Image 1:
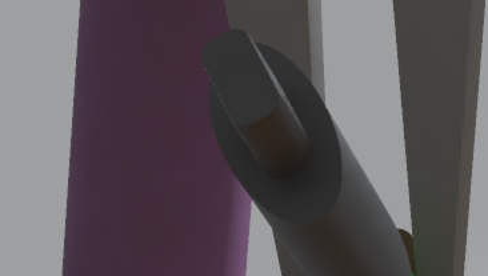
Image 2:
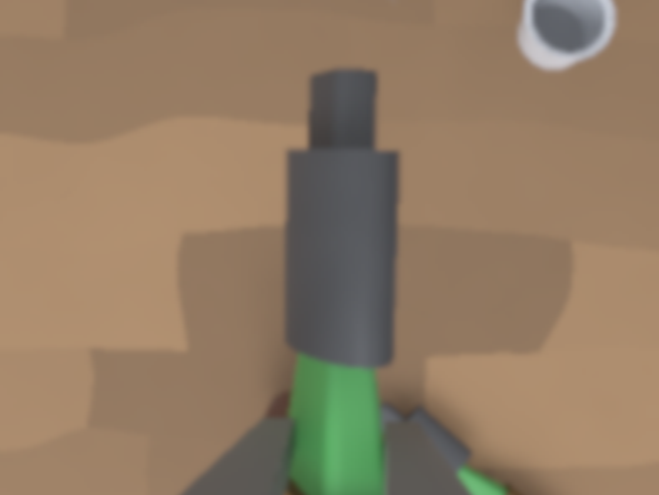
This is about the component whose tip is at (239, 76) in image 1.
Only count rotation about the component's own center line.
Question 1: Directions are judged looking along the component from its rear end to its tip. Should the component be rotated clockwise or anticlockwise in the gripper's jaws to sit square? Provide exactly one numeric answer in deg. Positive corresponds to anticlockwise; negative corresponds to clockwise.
21
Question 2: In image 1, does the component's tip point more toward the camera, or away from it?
Toward
